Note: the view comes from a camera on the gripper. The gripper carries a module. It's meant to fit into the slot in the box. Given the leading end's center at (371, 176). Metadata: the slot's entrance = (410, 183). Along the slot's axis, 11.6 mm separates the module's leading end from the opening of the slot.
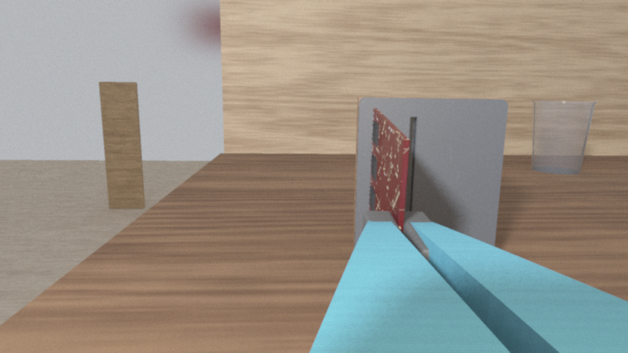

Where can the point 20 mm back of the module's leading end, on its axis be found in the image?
(377, 190)

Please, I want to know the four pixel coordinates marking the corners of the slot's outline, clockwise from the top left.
(411, 117), (416, 117), (409, 244), (404, 244)

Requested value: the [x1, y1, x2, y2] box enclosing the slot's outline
[404, 117, 416, 244]

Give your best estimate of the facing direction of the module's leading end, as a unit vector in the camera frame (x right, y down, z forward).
[0.00, -0.28, 0.96]

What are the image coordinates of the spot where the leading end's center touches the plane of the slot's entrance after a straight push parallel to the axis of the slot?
(370, 171)

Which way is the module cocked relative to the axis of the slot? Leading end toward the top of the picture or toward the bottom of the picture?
up

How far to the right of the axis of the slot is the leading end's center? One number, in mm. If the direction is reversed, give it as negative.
-18.9

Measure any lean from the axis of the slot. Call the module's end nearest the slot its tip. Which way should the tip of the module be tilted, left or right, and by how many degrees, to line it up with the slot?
Right, 4 degrees

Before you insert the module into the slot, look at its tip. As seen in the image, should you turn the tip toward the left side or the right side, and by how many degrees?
The right side, 4 degrees

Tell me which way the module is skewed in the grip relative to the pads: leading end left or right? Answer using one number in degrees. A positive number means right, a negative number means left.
0

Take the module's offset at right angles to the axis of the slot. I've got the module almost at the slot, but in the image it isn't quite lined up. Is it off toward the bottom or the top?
top

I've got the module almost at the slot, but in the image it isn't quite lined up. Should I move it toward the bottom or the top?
bottom
